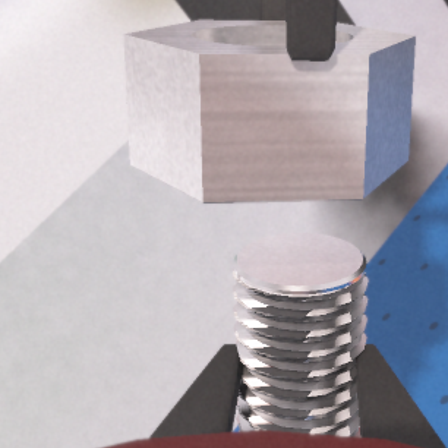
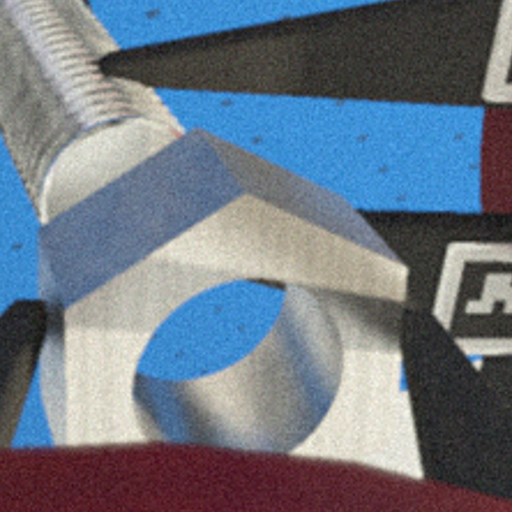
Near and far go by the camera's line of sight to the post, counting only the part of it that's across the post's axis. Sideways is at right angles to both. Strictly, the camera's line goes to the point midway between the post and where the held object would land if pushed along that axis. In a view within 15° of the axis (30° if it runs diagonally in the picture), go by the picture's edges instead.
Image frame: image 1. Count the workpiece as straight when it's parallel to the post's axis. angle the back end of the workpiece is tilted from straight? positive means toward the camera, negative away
-2°
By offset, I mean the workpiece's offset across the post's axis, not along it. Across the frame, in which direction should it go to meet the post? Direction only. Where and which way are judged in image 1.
right
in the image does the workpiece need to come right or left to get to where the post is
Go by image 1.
right
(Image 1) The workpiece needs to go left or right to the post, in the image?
Right
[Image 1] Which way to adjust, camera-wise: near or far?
Far.
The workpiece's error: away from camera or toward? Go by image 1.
Toward the camera.
